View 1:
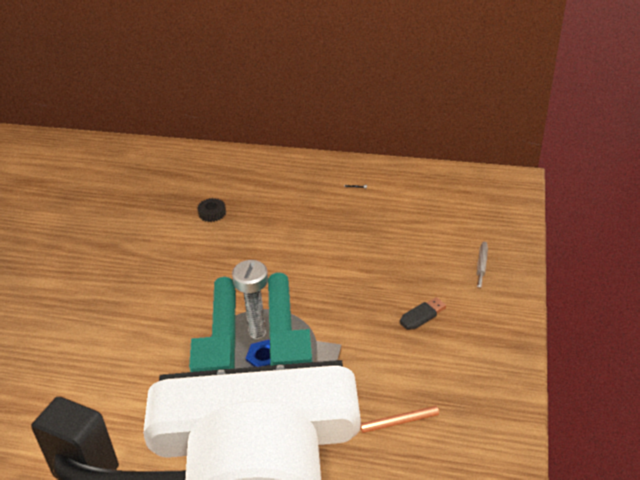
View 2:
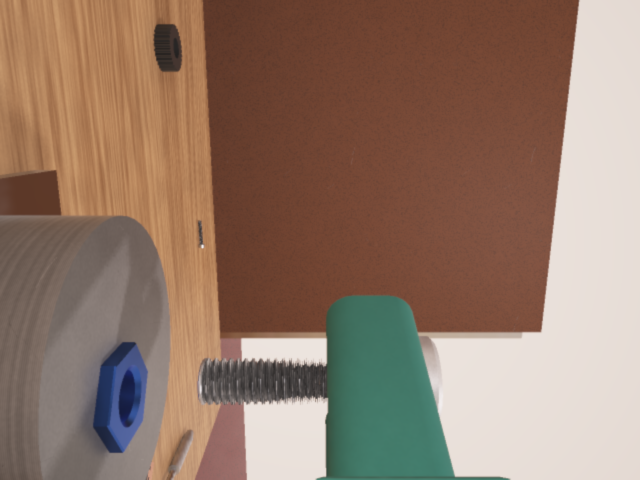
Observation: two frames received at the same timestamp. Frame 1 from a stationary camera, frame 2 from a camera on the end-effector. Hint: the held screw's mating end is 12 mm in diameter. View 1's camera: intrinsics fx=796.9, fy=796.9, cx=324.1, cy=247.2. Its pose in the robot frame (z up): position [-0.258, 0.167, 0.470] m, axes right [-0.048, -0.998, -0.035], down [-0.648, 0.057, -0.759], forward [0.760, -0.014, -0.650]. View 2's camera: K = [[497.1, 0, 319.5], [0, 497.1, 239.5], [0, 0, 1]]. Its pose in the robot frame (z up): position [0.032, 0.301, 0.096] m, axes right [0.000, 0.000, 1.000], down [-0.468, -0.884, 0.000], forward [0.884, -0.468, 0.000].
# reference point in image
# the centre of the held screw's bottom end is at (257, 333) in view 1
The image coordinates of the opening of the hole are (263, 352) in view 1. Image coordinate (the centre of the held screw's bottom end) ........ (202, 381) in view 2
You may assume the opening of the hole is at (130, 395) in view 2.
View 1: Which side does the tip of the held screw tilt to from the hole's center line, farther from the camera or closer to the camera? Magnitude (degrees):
0°
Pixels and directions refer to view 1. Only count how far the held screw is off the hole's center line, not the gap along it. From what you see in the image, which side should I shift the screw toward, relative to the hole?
The right
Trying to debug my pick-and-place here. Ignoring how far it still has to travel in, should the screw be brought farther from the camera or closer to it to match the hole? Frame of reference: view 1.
Closer
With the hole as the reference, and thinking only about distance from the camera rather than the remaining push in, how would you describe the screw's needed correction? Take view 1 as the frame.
Closer to the camera
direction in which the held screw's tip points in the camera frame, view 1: [0.03, 0.76, 0.65]
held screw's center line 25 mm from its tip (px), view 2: (300, 381)
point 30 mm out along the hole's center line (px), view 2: (248, 395)
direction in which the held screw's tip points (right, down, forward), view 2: [-1.00, 0.00, 0.00]
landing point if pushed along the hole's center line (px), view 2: (131, 381)
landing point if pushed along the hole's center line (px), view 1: (259, 350)
